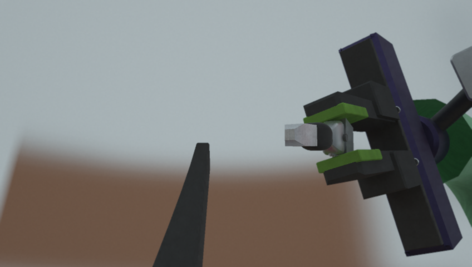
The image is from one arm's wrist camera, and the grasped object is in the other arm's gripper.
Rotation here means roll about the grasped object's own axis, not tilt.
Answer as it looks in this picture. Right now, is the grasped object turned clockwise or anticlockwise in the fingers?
Clockwise
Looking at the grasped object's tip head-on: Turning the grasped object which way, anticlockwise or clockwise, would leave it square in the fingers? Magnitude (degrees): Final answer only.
16.4° anticlockwise
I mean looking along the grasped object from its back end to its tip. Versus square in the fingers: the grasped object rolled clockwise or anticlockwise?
Anticlockwise
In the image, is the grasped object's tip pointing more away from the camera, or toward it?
Toward
